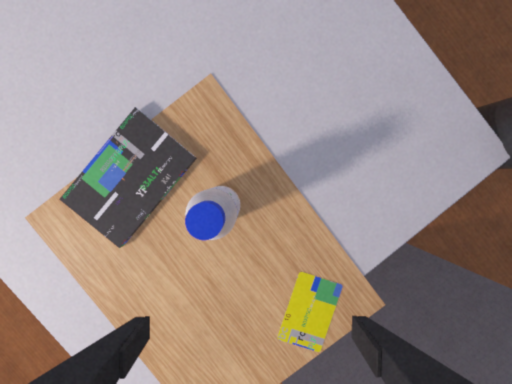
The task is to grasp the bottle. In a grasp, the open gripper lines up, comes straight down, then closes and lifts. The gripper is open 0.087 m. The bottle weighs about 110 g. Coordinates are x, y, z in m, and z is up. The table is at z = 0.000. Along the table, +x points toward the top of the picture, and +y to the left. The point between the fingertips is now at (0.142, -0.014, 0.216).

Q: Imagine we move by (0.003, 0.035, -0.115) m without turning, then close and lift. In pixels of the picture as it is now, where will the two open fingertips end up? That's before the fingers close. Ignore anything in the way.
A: (155, 251) and (262, 251)

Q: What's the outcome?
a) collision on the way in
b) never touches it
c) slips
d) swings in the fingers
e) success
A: b
